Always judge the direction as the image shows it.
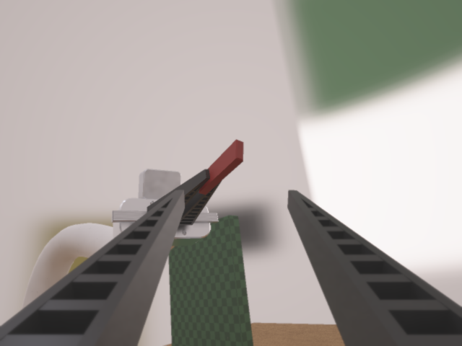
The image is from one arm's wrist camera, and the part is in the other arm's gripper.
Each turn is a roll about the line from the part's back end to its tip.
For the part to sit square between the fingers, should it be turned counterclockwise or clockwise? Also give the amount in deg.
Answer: 12.9 degrees counterclockwise

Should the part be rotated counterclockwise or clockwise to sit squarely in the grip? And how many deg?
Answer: 12.9 degrees counterclockwise

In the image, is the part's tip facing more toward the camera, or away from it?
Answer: Toward
